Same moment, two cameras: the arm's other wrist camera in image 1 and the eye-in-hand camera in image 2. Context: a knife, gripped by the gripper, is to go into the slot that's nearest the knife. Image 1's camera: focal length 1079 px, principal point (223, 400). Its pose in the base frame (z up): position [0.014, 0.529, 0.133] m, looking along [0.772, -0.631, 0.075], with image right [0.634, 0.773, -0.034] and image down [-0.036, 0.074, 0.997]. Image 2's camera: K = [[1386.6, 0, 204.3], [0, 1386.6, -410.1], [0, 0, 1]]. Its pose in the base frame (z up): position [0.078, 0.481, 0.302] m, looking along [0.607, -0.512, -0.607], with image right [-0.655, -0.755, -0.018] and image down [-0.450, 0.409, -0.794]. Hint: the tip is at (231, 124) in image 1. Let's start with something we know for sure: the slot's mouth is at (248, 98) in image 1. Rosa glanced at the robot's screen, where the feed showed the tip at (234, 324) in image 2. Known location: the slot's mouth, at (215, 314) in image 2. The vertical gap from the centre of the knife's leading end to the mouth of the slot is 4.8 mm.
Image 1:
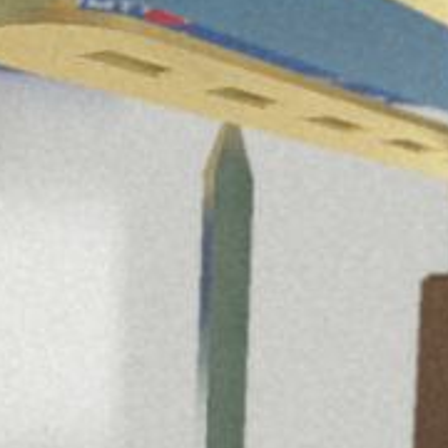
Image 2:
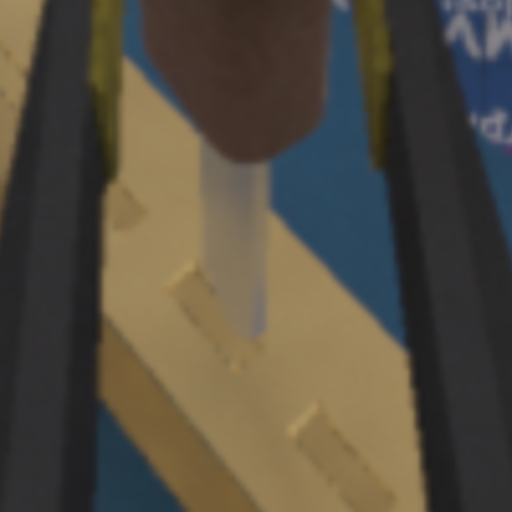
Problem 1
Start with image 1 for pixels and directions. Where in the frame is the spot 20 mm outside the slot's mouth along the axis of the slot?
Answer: (244, 225)

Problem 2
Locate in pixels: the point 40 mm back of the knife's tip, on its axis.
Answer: (222, 380)

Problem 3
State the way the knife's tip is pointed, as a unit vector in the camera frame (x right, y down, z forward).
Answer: [0.03, -1.00, -0.07]

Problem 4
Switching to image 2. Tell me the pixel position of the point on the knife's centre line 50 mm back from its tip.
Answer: (232, 123)

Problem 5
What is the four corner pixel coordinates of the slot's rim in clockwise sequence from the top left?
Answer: (169, 286), (194, 264), (262, 343), (237, 366)

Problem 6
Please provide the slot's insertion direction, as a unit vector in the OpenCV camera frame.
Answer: [0.02, 0.79, 0.61]

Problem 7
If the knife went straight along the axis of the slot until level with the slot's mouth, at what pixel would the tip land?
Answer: (234, 340)

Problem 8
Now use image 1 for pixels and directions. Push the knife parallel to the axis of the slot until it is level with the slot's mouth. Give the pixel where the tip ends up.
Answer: (232, 92)

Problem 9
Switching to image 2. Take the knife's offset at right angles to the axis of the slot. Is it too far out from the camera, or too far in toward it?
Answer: Too far in toward the camera, 3.7 mm.

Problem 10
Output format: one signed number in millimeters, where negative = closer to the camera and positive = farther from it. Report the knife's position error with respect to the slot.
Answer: -3.7

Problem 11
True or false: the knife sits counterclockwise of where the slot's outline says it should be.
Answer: False.

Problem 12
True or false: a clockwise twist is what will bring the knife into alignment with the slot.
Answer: False

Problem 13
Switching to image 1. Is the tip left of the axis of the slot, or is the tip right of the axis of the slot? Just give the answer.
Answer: left

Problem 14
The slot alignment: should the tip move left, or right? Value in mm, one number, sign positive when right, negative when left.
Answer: 2.6
